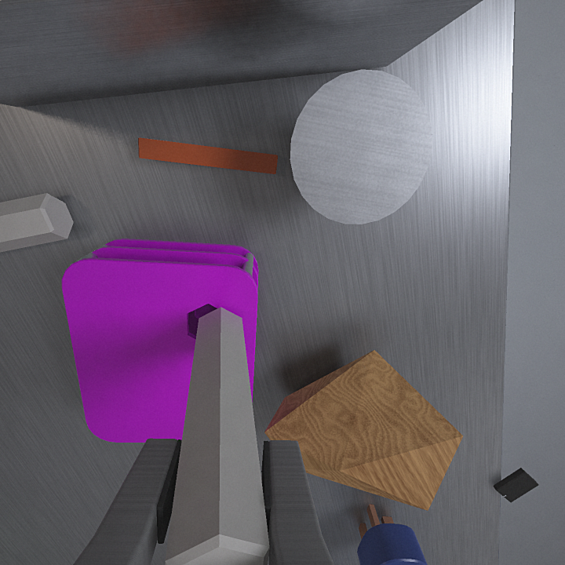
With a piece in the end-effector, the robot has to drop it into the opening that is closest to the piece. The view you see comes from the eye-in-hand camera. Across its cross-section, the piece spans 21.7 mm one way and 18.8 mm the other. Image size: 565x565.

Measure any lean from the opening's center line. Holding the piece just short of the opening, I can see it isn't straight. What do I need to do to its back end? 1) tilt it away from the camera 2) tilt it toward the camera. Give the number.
1
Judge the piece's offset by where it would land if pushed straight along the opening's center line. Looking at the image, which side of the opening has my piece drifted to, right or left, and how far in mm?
Right, 5.5 mm
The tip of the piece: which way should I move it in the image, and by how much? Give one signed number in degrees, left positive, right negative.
-6°
